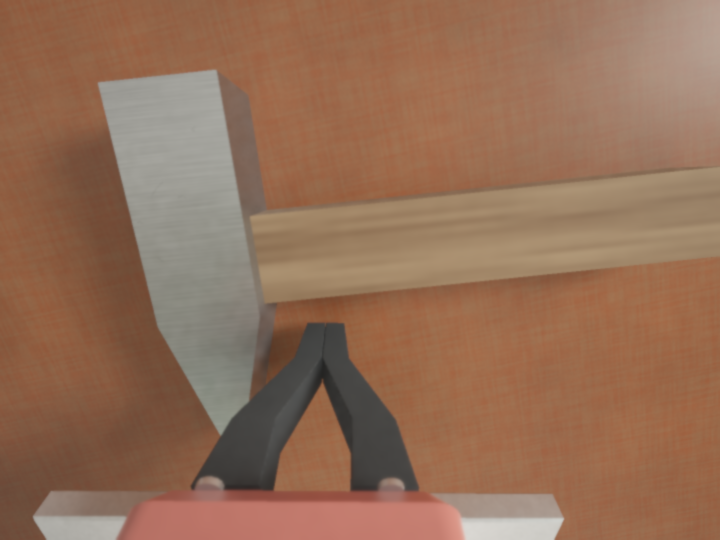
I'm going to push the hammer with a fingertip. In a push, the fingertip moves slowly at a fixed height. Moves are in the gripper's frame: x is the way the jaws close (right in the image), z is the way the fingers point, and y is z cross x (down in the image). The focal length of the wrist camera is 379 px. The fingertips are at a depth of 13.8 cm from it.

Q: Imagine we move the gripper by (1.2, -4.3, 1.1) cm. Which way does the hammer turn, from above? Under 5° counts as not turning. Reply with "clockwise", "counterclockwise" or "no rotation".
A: counterclockwise

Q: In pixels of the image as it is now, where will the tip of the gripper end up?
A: (362, 212)

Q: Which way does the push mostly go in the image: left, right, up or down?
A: up

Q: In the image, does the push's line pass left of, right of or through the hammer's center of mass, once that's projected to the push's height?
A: Right of it
